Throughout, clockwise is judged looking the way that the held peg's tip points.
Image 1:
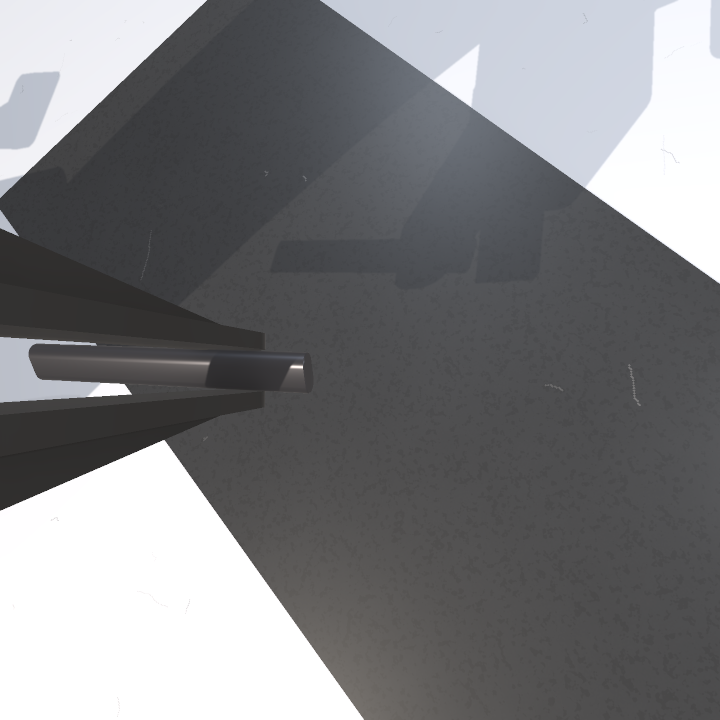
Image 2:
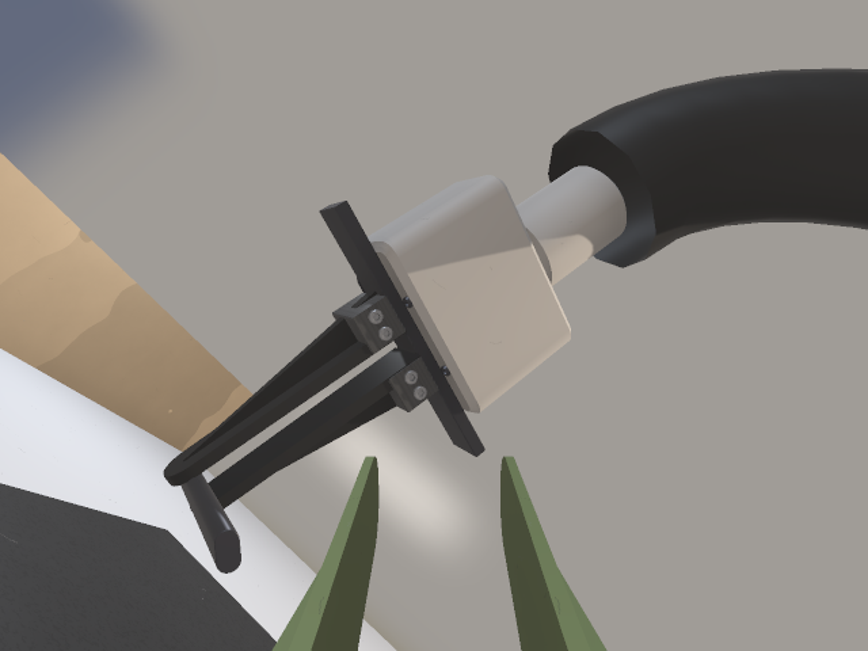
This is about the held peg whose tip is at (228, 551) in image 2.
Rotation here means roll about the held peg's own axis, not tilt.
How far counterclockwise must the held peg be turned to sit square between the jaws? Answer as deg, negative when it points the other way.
-28.1
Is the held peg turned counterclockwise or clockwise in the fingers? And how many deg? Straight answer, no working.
Counterclockwise, 28.1°
